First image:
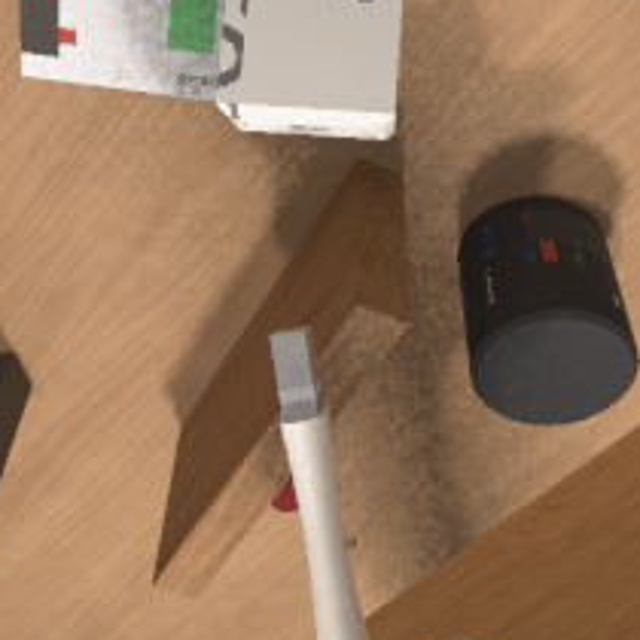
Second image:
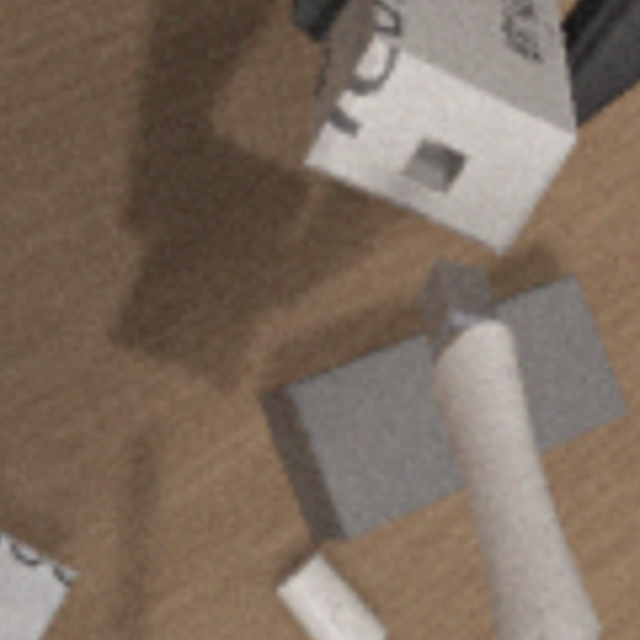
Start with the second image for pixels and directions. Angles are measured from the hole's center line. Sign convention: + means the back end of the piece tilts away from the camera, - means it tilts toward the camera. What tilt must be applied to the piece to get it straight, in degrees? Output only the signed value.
-11
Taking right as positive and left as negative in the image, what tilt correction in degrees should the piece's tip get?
10°
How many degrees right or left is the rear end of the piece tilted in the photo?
10° right.
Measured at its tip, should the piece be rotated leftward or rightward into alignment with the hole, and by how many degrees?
Rightward, 10°
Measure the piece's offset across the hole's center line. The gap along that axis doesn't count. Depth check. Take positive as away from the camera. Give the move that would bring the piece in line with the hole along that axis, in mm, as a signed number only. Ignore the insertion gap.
+2.9
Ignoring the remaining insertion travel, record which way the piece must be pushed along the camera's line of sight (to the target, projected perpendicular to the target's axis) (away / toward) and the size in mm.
Away, 2.9 mm
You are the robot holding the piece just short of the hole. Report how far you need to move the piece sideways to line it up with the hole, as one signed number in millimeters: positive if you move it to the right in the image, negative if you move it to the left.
-1.5 mm
